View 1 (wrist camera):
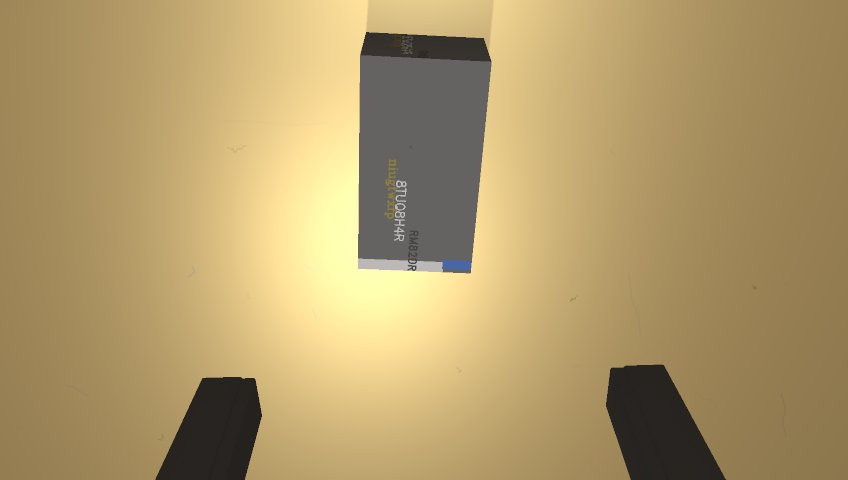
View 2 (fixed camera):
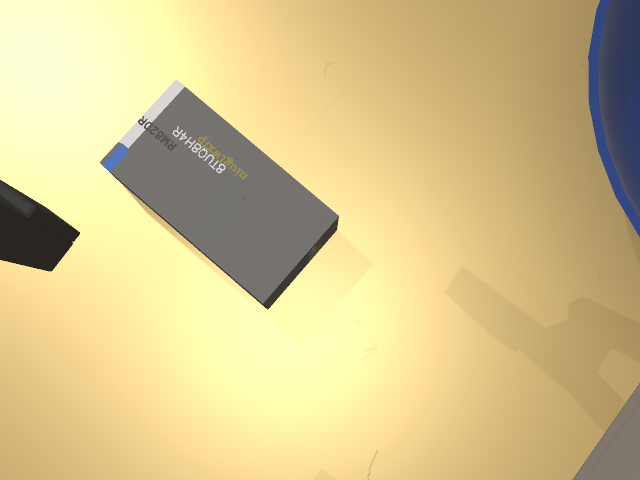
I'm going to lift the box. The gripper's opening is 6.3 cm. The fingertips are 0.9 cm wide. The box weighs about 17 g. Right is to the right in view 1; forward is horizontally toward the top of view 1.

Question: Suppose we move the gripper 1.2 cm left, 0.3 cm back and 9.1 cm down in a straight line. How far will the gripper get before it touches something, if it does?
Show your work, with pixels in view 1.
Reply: Path of the gripper's tip: [433, 390] to [384, 192]
Height above the table: 12.6 cm to 3.6 cm
Nothing is in the way.
Answer: All the way
